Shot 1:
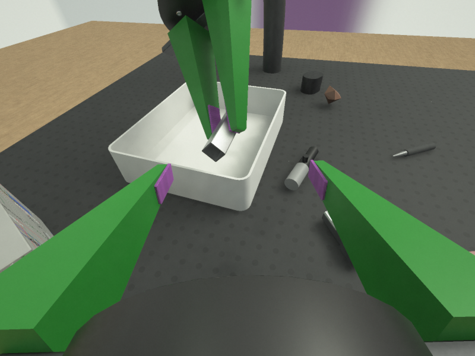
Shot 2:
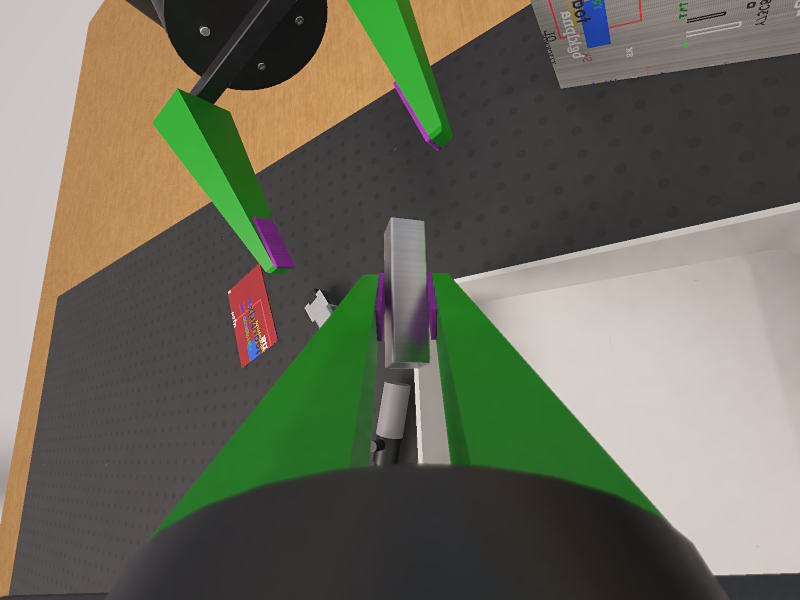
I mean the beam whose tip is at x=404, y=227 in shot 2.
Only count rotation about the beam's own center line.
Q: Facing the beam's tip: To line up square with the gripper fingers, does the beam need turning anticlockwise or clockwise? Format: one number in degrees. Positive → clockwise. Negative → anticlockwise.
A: 15
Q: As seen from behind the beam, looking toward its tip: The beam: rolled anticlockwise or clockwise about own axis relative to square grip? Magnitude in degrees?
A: 15 deg clockwise
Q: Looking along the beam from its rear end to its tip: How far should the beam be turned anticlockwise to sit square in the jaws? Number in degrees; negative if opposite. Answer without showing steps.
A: 15
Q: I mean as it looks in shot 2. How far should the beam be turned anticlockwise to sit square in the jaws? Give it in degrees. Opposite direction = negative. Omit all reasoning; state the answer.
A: 15
